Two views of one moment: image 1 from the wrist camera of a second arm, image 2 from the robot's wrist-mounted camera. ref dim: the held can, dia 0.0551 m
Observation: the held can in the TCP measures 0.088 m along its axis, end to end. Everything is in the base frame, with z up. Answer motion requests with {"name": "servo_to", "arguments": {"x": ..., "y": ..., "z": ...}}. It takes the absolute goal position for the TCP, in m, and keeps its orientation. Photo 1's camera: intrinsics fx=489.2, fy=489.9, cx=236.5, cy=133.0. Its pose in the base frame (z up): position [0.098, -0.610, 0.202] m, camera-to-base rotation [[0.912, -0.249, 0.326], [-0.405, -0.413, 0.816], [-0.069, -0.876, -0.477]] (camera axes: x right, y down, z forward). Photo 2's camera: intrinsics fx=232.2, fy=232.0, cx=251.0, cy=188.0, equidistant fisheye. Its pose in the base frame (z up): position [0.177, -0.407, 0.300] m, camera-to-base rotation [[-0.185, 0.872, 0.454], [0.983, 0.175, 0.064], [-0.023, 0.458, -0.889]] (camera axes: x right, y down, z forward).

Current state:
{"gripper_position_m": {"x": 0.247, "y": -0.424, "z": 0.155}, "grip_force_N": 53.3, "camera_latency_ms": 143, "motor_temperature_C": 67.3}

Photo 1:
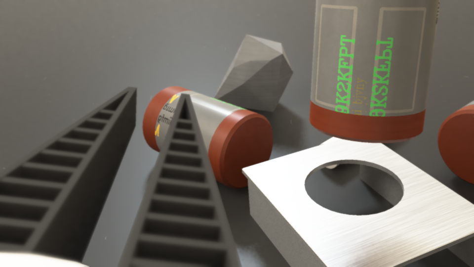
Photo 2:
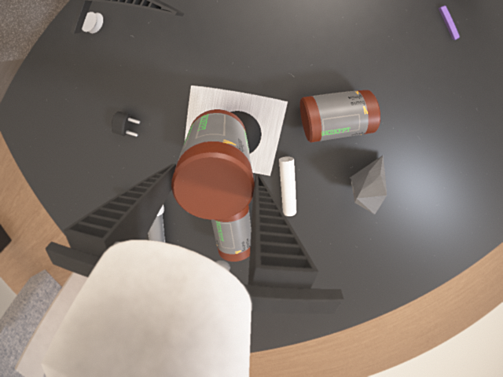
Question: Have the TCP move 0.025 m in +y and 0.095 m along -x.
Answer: {"name": "servo_to", "arguments": {"x": 0.152, "y": -0.399, "z": 0.155}}

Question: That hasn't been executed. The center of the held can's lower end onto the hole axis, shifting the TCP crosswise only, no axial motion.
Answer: {"name": "servo_to", "arguments": {"x": 0.255, "y": -0.407, "z": 0.155}}
